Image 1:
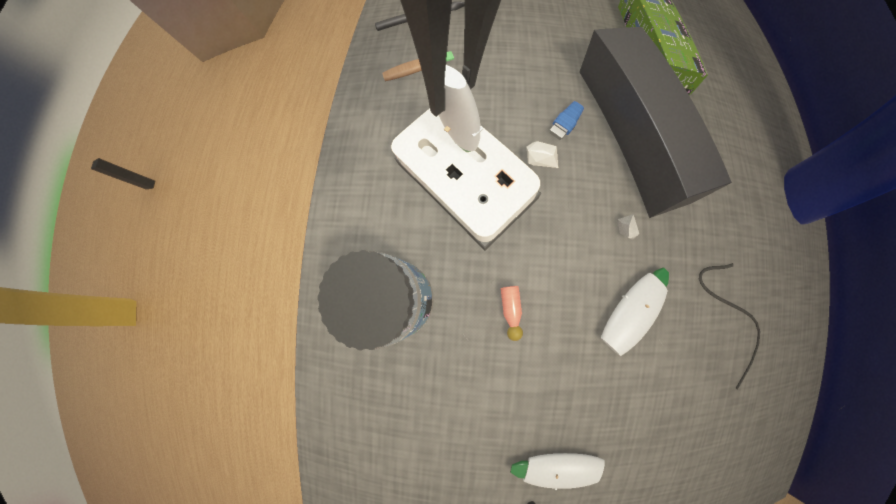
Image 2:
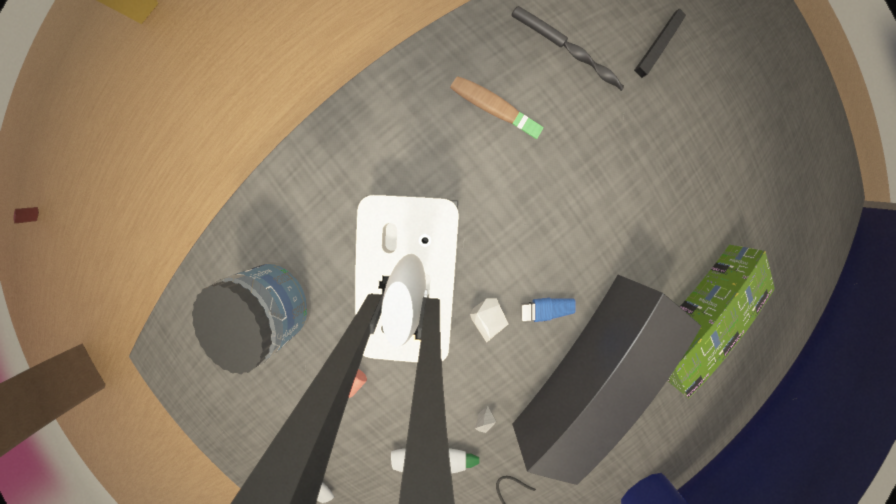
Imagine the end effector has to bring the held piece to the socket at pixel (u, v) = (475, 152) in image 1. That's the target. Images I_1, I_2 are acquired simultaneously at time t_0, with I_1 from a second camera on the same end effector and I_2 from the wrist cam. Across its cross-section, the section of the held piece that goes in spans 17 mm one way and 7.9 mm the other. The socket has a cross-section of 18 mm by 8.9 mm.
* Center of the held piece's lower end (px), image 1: [464, 148]
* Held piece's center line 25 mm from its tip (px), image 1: [460, 130]
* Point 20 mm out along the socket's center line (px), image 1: [474, 139]
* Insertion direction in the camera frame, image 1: [0.13, 0.13, 0.98]
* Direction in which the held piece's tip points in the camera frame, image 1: [0.16, 0.17, 0.97]
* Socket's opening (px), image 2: [422, 287]
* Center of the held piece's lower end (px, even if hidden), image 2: [415, 277]
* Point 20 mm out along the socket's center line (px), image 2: [420, 296]
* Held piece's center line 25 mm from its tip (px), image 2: [411, 285]
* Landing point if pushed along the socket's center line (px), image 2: [416, 276]
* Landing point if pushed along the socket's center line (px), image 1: [465, 150]

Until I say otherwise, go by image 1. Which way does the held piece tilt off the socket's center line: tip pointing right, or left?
Right

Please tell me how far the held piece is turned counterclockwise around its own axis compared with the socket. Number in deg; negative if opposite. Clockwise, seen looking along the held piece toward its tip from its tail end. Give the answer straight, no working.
0

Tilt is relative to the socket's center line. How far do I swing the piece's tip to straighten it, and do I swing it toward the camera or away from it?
2°, away from the camera

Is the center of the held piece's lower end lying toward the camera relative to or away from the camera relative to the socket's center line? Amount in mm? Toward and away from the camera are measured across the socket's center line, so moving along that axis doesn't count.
Away, 3 mm

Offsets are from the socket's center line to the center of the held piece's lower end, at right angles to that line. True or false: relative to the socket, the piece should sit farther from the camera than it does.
False

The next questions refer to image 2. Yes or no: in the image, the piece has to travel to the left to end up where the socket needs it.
No

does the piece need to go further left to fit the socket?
no
